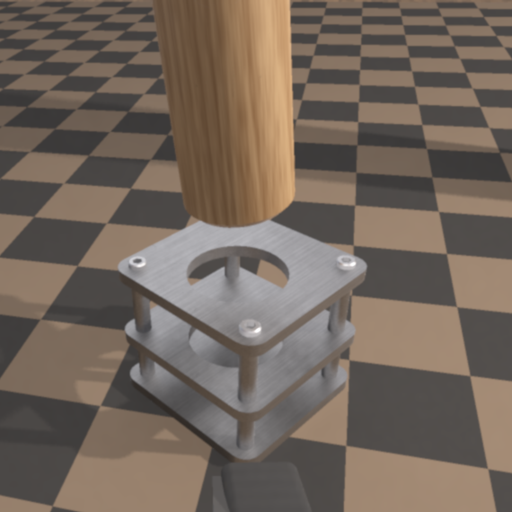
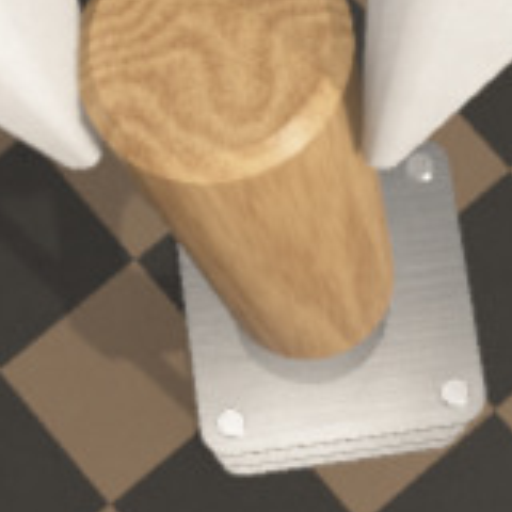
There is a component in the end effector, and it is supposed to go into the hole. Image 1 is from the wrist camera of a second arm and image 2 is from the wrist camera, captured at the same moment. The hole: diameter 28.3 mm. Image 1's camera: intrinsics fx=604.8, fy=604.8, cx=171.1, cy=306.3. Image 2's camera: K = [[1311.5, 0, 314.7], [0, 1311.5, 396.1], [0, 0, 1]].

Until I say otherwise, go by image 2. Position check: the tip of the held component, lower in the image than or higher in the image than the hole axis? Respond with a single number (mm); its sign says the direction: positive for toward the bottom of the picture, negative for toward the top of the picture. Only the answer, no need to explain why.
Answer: 0.0
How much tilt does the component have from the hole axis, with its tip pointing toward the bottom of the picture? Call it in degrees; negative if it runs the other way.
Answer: 2.0
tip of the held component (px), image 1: (239, 202)
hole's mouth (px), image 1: (237, 272)
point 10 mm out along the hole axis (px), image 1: (238, 241)
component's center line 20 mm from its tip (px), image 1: (232, 127)
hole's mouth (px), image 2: (310, 306)
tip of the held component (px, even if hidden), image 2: (309, 279)
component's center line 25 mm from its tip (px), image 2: (290, 234)
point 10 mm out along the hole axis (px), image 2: (310, 294)
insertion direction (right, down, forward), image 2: [0.00, 0.14, 0.99]
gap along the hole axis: 21.3 mm
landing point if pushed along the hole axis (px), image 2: (310, 306)
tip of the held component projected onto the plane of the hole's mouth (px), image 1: (237, 272)
